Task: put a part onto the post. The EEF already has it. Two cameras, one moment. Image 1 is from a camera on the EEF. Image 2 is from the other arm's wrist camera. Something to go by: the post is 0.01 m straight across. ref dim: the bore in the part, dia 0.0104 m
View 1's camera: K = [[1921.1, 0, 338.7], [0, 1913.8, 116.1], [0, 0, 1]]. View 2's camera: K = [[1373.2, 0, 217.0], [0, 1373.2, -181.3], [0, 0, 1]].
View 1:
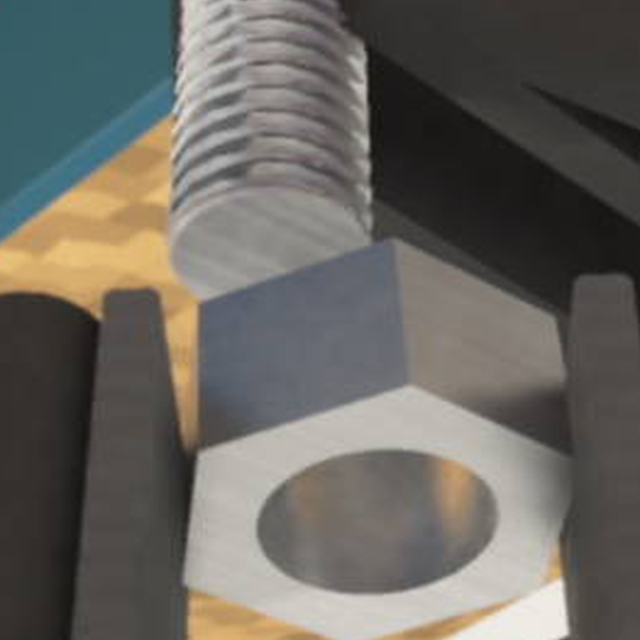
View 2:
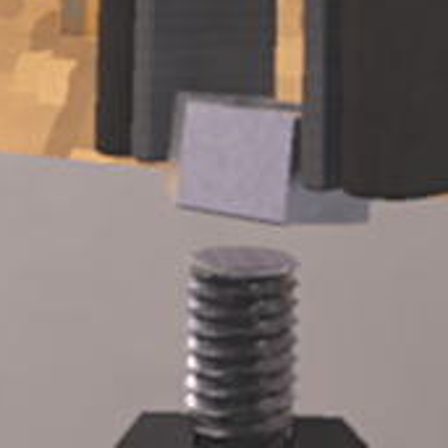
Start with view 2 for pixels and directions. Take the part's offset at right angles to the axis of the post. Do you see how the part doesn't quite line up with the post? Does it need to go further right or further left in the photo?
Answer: It needs to go further left.
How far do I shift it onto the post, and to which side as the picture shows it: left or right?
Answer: 1.7 mm to the left
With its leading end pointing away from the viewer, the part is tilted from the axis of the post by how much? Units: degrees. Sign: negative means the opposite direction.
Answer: -1.2
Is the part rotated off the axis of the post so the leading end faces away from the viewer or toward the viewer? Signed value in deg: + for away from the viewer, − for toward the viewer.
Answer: -1.2
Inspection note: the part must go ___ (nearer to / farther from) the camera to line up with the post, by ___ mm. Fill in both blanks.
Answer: Farther from, 4.6 mm
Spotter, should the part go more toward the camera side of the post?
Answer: No
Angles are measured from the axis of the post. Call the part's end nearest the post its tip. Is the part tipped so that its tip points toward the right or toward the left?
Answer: Its tip points toward the left.
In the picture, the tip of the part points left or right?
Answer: left
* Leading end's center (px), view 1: (363, 372)
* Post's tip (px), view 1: (268, 259)
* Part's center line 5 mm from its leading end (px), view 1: (371, 459)
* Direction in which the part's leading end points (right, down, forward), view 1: [-0.06, -0.67, 0.74]
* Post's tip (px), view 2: (242, 256)
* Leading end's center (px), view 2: (263, 207)
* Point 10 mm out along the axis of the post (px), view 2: (244, 140)
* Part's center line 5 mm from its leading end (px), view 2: (269, 147)
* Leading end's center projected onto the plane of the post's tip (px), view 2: (262, 268)
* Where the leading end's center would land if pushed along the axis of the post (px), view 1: (361, 286)
